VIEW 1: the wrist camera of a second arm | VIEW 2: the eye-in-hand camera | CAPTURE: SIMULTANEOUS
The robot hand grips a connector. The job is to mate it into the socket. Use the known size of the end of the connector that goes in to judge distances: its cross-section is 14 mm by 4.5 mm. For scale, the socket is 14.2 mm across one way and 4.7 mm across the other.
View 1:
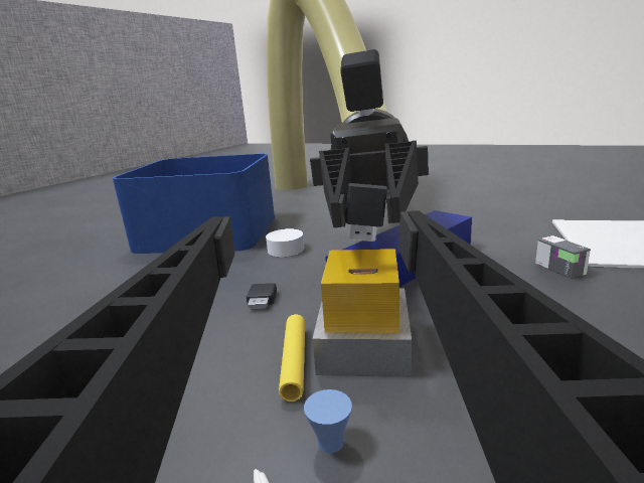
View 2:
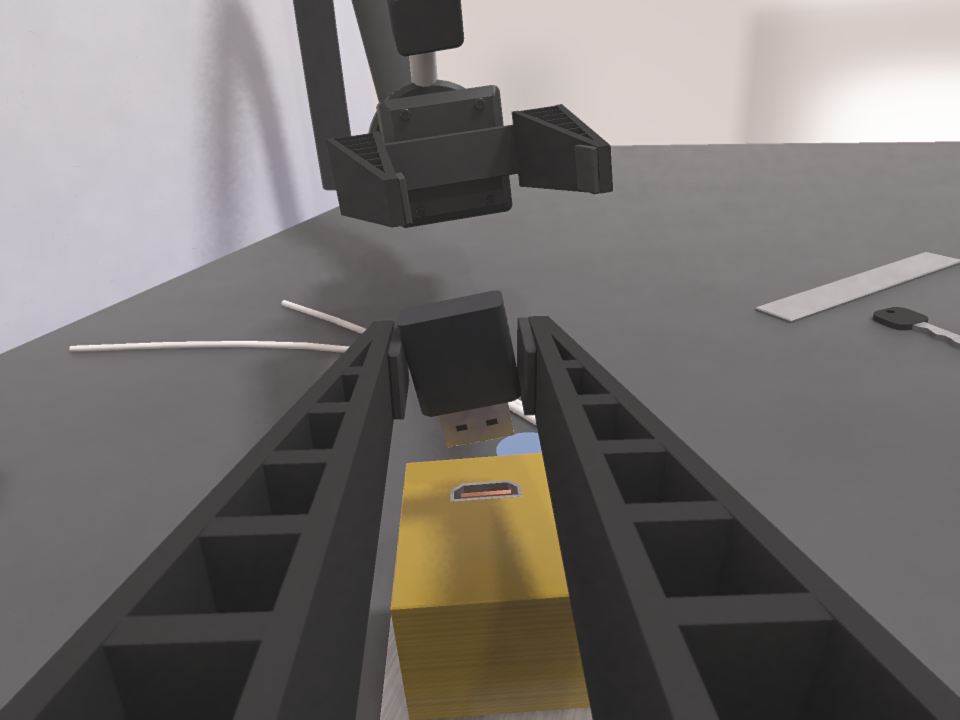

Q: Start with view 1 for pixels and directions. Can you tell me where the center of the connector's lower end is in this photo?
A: (362,239)
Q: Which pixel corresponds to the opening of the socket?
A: (363,271)
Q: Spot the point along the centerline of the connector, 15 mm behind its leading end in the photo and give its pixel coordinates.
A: (365,212)
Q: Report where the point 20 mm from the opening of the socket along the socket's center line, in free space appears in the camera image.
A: (361,237)
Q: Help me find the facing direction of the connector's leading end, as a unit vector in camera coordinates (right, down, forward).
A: [-0.06, 0.94, 0.33]
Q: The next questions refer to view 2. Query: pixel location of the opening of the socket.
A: (485,490)
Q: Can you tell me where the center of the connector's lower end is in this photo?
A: (480,435)
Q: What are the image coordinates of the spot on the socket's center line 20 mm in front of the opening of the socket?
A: (479,413)
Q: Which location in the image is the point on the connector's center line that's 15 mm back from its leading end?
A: (465,373)
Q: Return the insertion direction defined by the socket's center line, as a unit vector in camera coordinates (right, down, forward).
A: [0.08, 0.90, 0.44]
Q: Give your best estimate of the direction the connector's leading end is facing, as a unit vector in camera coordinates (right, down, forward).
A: [0.20, 0.86, 0.46]
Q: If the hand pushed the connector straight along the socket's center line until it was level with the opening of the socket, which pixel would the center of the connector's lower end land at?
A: (485,502)
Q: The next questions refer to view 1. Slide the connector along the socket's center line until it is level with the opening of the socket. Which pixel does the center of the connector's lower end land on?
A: (363,268)
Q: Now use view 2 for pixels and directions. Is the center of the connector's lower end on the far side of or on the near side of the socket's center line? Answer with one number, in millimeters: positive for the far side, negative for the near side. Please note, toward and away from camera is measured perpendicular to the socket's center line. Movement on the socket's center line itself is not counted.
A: -4
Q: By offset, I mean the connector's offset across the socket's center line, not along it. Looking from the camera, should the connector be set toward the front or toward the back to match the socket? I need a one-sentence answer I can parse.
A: It should be set toward the back.
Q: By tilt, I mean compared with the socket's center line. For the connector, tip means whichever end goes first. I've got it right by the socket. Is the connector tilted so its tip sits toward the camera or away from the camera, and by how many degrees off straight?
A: Tip away from the camera, 2°
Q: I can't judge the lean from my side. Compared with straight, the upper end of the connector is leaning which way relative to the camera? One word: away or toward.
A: toward
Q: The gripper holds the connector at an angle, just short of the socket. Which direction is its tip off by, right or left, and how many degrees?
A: Right, 7 degrees
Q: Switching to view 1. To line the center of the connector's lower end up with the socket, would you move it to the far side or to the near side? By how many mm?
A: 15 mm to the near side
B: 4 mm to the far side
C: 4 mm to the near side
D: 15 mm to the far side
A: C
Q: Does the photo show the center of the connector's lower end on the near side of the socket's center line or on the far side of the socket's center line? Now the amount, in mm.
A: 4 mm to the far side
